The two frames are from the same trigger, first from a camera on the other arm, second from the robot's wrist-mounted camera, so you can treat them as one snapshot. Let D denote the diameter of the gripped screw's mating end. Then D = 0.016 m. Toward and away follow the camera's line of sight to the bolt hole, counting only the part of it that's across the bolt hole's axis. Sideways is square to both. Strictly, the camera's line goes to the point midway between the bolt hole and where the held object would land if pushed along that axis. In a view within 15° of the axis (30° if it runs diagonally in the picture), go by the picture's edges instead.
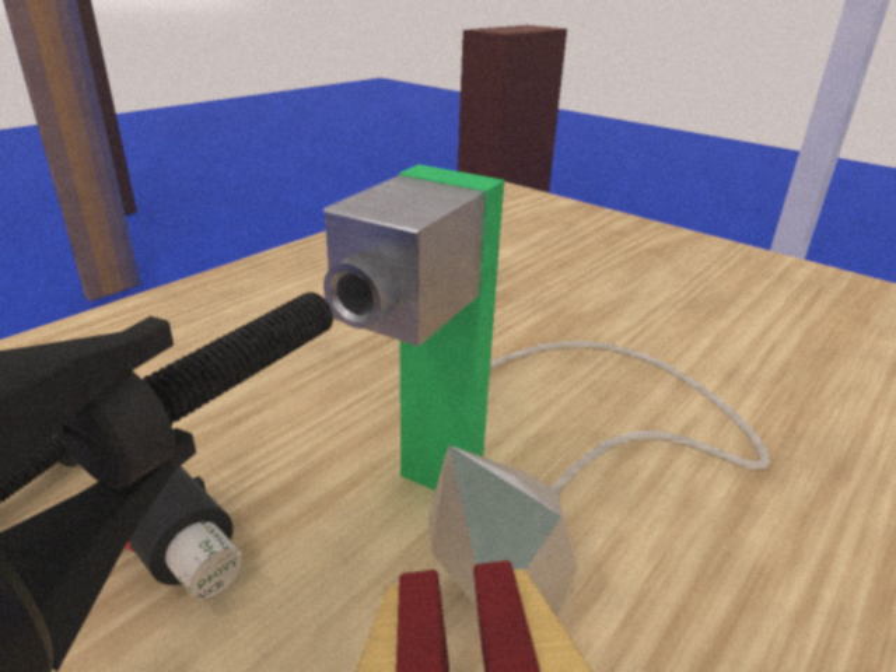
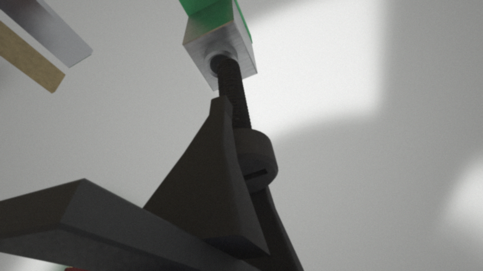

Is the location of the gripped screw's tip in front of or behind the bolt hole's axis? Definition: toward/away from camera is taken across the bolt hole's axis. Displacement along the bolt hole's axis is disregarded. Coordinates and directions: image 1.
Behind
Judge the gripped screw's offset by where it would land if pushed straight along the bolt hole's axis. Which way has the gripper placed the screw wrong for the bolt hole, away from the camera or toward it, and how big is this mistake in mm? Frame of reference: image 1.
Away from the camera, 7 mm.
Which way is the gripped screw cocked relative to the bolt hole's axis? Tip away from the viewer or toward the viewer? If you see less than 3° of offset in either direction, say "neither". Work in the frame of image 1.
neither
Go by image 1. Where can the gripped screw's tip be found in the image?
(317, 311)
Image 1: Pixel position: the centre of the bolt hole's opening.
(351, 296)
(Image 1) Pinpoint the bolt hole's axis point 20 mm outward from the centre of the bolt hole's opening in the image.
(316, 318)
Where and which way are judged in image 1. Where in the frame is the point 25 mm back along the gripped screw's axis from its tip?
(266, 340)
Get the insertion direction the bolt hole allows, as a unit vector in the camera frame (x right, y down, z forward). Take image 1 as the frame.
[0.48, -0.43, 0.77]
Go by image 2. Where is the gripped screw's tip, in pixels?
(228, 68)
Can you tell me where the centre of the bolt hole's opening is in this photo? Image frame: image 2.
(221, 66)
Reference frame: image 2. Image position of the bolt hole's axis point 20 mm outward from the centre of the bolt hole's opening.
(221, 82)
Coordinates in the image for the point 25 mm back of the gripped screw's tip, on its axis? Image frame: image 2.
(231, 89)
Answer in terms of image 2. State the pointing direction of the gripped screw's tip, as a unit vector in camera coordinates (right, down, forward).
[-0.11, -0.73, 0.68]
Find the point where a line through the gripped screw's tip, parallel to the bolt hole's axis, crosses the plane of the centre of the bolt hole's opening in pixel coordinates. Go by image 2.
(227, 59)
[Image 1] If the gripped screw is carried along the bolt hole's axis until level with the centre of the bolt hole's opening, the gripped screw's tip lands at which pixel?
(336, 299)
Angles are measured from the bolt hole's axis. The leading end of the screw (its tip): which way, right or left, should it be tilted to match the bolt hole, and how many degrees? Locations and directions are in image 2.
Right, 3°
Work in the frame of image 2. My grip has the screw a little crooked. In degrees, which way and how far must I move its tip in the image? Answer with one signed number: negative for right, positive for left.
-3°
